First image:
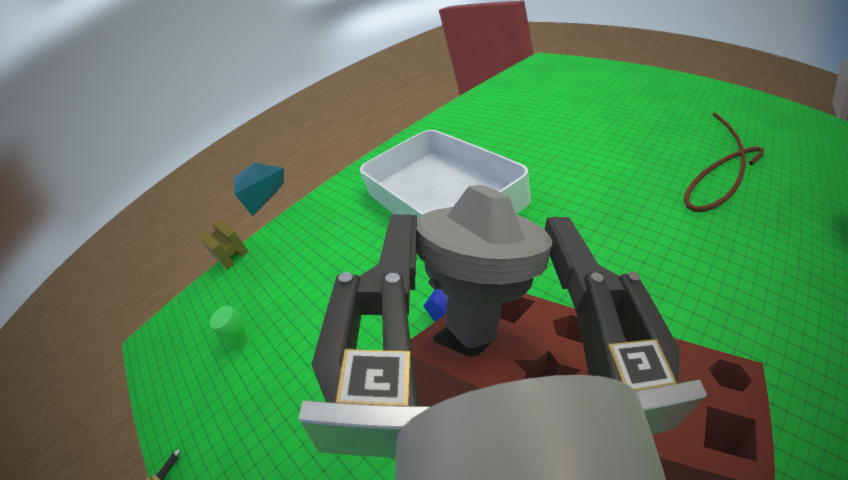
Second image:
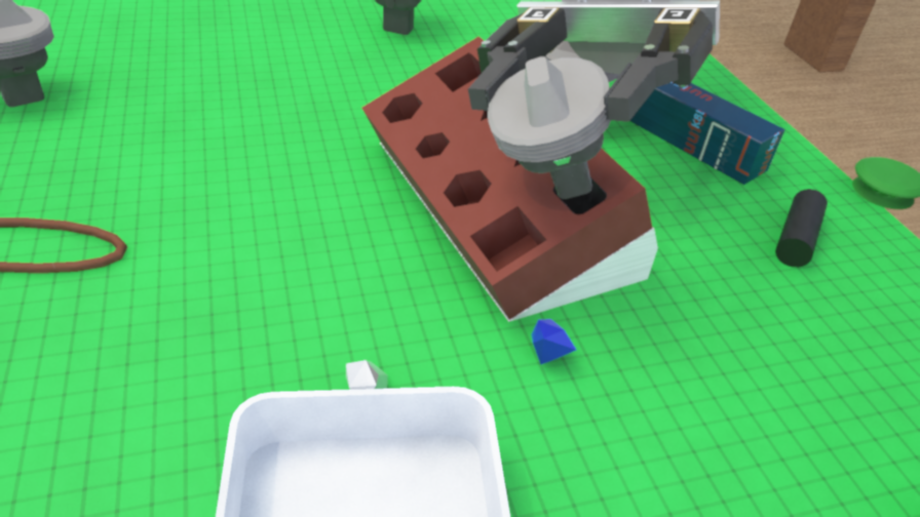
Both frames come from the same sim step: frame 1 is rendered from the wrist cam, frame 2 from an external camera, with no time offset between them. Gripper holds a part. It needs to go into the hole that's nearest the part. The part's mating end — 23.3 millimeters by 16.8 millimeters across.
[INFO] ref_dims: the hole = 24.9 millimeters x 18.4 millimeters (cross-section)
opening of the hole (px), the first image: [462, 339]
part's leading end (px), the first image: [469, 331]
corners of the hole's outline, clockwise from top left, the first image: [430, 339], [451, 322], [494, 339], [474, 358]
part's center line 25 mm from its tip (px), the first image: [476, 285]
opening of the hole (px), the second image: [579, 192]
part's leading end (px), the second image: [573, 180]
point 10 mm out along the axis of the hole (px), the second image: [575, 179]
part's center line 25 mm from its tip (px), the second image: [561, 143]
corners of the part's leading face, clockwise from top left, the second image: [555, 169], [586, 161], [592, 191], [560, 200]
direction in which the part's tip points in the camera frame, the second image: [0.34, 0.62, 0.71]
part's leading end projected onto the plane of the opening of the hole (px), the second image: [575, 188]
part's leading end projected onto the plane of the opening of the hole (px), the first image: [468, 342]
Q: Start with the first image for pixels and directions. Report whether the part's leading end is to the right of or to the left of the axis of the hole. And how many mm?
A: right, 3.0 mm
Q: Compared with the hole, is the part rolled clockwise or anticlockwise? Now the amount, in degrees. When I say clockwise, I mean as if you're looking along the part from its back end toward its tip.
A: clockwise, 25 degrees
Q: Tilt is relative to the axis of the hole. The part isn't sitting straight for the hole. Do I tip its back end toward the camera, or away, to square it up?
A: Away
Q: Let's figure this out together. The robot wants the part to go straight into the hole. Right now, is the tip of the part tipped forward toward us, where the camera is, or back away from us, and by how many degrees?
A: Back away from us, 2 degrees.
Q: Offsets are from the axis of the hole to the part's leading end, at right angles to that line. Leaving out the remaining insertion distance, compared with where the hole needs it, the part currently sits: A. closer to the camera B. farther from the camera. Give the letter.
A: A
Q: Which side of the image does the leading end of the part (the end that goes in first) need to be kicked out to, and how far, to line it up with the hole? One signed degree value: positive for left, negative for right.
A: -3°
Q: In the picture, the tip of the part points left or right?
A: left
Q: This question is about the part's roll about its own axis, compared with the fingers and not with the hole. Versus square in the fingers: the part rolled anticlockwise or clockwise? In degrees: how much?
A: anticlockwise, 27 degrees
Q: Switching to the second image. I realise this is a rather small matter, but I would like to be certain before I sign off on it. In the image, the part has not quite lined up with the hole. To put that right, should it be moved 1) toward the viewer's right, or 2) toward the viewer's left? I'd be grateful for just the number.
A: 1
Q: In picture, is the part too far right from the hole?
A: No
